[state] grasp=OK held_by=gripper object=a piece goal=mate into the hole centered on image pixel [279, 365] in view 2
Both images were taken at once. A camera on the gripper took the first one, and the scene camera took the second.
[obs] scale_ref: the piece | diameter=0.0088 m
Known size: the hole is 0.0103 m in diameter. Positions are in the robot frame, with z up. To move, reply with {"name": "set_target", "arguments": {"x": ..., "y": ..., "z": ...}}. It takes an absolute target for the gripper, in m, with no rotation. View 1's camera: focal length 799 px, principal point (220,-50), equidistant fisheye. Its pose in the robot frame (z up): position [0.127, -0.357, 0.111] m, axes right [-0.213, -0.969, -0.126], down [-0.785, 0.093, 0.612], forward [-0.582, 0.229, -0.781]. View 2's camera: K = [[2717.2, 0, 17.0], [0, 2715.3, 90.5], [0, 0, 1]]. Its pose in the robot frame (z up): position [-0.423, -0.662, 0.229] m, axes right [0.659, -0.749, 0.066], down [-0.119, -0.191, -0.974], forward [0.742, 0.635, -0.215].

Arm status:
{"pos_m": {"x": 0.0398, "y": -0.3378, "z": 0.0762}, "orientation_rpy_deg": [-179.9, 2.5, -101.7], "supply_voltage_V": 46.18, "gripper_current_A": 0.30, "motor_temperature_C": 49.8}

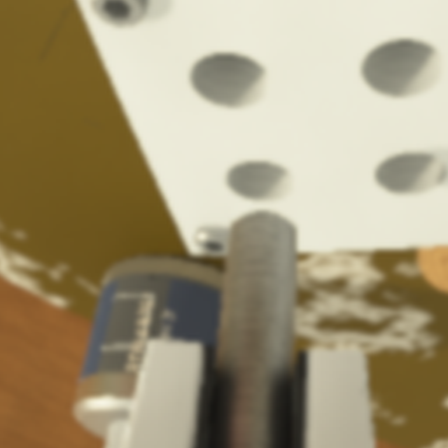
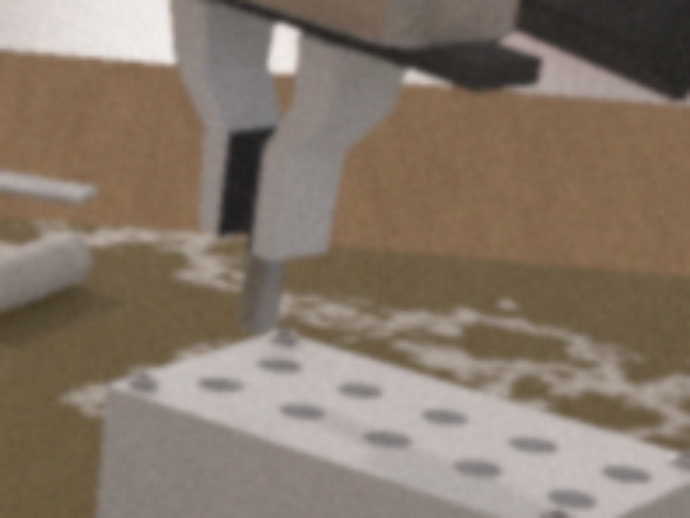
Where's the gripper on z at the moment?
0.0762 m
